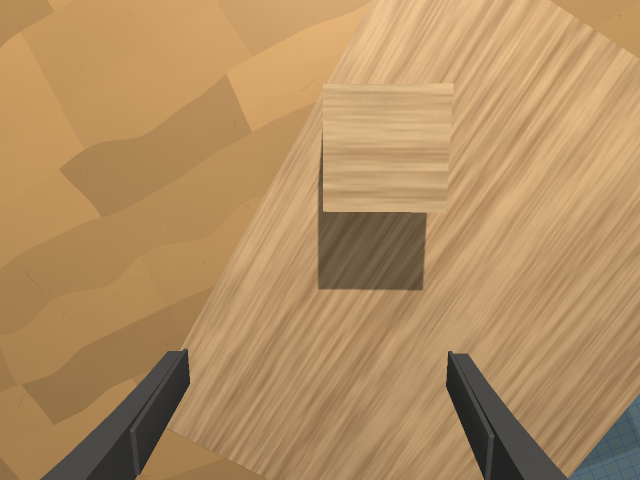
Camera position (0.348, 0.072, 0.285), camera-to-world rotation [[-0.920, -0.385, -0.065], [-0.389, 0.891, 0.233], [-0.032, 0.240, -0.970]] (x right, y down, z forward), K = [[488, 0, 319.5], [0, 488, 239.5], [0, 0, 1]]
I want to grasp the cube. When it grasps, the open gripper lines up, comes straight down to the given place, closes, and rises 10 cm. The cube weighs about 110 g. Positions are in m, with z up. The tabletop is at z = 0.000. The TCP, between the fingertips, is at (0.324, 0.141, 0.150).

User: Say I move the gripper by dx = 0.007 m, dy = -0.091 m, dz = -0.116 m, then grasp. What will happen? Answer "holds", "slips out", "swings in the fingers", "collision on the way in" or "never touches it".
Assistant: holds

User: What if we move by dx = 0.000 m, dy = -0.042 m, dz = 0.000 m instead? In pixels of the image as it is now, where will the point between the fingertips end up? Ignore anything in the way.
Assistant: (374, 245)
